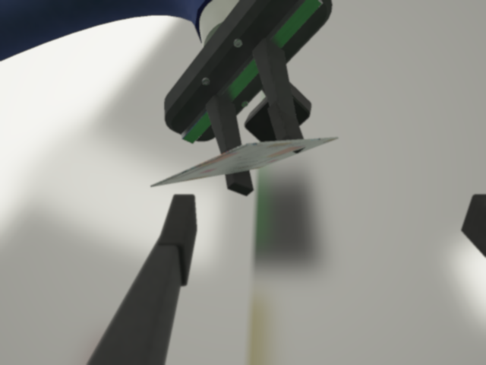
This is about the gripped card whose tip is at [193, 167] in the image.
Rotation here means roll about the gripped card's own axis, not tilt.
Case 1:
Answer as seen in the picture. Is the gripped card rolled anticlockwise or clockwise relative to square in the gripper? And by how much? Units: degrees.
clockwise, 18 deg
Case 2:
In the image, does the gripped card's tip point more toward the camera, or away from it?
toward
